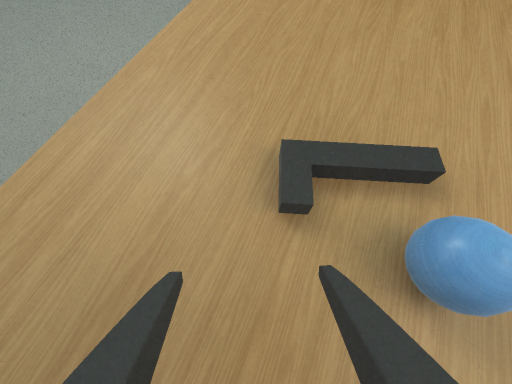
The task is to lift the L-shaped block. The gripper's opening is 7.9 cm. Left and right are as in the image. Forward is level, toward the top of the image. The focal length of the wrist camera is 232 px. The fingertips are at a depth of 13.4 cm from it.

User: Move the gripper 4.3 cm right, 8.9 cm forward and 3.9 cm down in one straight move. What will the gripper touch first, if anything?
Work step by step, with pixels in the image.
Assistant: Path of the gripper's tip: [251, 273] to [300, 175]
Height above the table: 7.2 cm to 3.3 cm
Nothing is in the way.
Answer: Nothing
